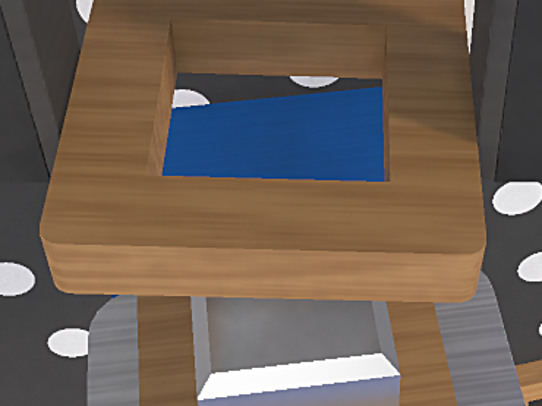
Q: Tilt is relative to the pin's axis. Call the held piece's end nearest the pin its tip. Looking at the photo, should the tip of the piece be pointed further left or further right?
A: It should be pointed further right.
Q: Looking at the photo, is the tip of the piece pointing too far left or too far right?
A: It's pointing too far left.
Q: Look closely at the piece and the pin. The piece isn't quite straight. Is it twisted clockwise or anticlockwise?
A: clockwise
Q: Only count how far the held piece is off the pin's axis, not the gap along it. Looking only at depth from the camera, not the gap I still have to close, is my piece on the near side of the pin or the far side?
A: It's on the far side.
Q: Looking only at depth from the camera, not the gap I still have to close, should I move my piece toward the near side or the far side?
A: Toward the near side.
